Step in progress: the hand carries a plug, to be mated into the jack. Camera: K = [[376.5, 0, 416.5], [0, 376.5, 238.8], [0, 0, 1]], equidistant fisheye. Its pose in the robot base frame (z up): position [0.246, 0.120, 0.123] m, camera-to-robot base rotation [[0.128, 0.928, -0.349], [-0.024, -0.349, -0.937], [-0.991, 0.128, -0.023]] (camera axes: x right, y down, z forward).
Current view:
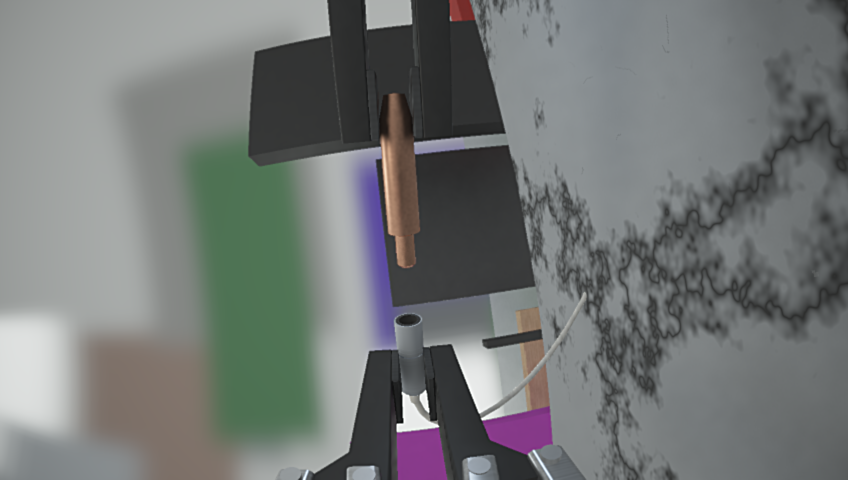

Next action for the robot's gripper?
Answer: Shift the plug 1.0 mm to the left and 0.7 mm nearer to the camera. Then slide it straight in.
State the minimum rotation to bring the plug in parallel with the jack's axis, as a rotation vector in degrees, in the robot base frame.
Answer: [0, 0, 0]
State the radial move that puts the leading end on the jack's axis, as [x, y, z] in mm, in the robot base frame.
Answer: [0.4, 0.6, 1.0]
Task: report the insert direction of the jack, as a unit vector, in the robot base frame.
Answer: [0.79, -0.62, 0.05]
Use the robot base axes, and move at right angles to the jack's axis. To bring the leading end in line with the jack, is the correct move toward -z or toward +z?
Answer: +z
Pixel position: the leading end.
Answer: (406, 265)
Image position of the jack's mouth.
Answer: (408, 319)
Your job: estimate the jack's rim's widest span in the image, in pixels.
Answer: 19 px
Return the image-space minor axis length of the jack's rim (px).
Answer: 9 px
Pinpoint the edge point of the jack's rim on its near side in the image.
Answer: (408, 324)
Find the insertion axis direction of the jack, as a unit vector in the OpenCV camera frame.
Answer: [0.06, 0.95, 0.30]
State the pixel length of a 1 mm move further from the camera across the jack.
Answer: 1.5
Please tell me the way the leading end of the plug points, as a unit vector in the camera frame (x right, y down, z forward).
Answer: [0.07, 0.95, 0.30]
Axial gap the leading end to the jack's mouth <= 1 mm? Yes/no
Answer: no
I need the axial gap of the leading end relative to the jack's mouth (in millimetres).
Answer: 18.7 mm
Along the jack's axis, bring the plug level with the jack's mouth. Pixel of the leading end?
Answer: (411, 318)
